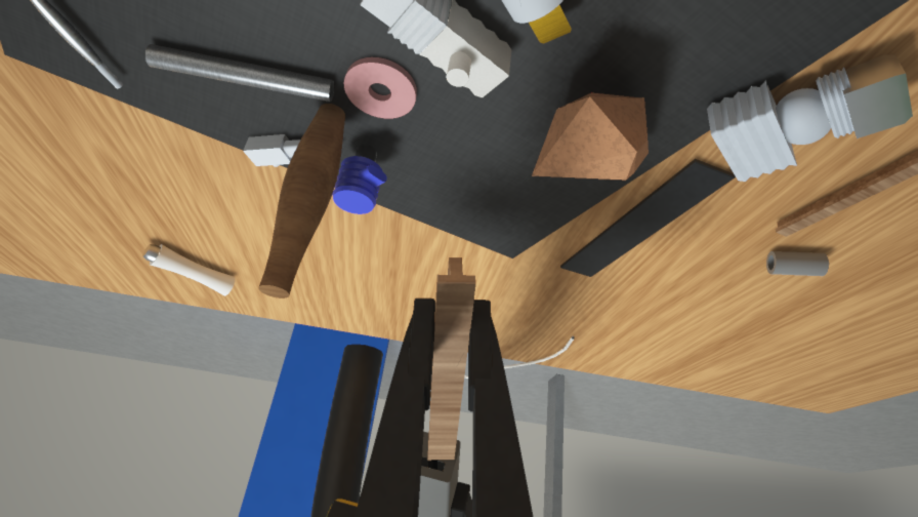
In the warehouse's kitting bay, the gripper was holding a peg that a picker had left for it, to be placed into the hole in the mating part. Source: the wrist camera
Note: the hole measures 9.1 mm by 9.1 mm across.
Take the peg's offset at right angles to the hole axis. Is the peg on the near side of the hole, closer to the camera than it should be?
Yes
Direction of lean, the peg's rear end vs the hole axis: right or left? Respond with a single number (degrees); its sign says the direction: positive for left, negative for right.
-2
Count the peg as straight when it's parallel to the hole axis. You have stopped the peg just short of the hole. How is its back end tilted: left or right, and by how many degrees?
Right, 2°
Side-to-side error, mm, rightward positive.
2 mm
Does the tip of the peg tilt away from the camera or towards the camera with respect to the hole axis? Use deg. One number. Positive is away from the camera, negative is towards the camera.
0
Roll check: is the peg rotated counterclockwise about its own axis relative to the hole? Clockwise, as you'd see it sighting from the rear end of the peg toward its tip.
Yes
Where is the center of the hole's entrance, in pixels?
x=434, y=455
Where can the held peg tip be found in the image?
x=440, y=447
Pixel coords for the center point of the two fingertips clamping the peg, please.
x=452, y=311
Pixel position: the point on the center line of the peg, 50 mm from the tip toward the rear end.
x=448, y=358
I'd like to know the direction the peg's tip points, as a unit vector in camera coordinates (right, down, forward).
[-0.07, 0.74, 0.67]
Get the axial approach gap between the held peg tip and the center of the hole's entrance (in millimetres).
8 mm
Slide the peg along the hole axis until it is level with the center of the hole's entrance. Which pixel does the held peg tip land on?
x=440, y=458
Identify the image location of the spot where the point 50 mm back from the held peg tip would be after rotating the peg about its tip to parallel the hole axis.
x=442, y=359
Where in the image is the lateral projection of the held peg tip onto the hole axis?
x=434, y=444
